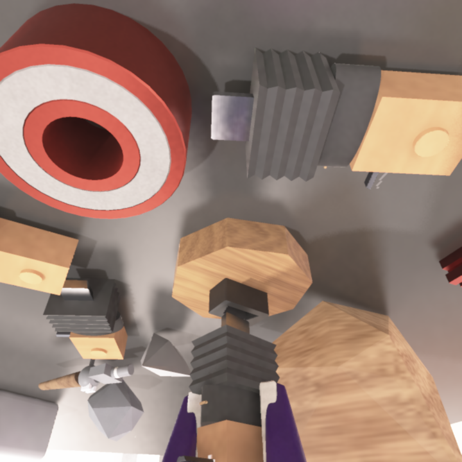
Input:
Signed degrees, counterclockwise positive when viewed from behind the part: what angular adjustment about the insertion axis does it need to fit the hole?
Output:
+8.9

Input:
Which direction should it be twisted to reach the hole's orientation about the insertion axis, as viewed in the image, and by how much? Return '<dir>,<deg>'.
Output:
counterclockwise,8.9

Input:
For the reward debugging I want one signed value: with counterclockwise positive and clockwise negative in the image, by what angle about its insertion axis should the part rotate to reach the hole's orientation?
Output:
8.9°

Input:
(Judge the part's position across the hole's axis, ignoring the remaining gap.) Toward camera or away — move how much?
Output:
1.4 mm away from the camera.

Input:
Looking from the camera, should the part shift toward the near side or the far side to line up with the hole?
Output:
Far side

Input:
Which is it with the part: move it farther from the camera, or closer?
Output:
Move it farther from the camera, 1.4 mm.

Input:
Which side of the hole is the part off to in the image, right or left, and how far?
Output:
Left, 1.8 mm

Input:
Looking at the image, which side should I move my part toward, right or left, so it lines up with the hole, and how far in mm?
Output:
Right, 1.8 mm

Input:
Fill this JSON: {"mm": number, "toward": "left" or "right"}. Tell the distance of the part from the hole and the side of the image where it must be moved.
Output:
{"mm": 1.8, "toward": "right"}
